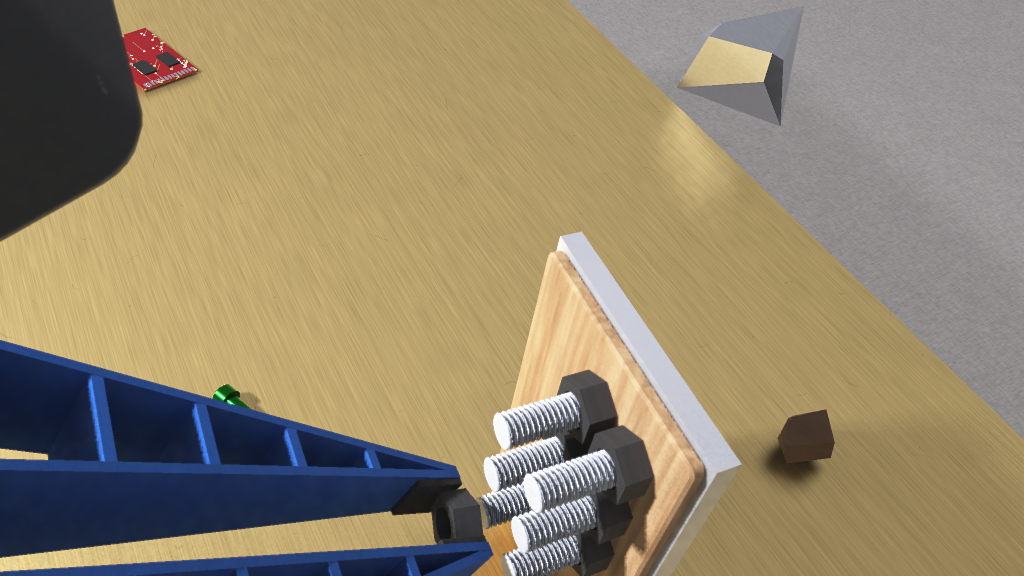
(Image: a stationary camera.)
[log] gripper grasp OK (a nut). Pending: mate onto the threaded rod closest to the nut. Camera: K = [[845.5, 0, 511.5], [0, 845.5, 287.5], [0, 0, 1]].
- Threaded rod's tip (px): (481, 513)
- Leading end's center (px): (470, 520)
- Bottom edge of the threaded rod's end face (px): (486, 529)
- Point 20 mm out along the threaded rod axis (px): (416, 535)
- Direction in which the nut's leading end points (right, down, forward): [0.88, -0.04, 0.48]
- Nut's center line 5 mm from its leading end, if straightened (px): (454, 525)
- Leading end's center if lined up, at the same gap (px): (468, 517)
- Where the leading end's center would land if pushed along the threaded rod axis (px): (483, 515)
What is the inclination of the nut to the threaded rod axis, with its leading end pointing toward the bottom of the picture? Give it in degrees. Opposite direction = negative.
7.3
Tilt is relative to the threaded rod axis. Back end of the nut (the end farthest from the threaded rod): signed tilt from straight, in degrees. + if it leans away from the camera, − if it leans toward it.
-8.9°
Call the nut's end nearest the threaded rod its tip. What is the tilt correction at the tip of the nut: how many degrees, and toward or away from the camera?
8.9° toward the camera
